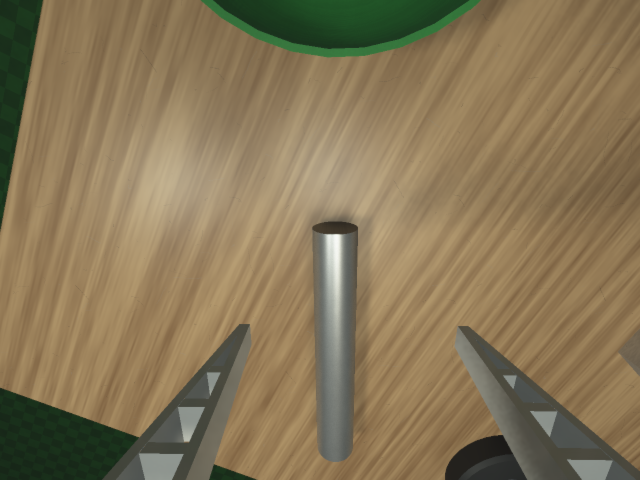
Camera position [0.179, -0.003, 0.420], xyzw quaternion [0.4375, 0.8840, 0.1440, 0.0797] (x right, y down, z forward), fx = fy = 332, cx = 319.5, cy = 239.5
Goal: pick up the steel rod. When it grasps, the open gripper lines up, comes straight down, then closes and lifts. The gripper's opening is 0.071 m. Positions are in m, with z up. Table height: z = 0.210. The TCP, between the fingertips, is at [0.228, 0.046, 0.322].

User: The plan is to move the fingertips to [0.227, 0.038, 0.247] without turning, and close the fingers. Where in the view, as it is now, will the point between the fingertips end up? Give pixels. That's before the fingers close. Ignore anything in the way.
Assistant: [331, 246]

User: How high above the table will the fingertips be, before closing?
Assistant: 0.037 m

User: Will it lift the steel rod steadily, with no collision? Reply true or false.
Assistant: false

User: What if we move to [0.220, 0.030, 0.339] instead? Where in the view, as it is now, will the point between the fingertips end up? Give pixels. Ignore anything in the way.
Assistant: [330, 323]

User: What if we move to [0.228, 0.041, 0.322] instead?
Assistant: [340, 326]
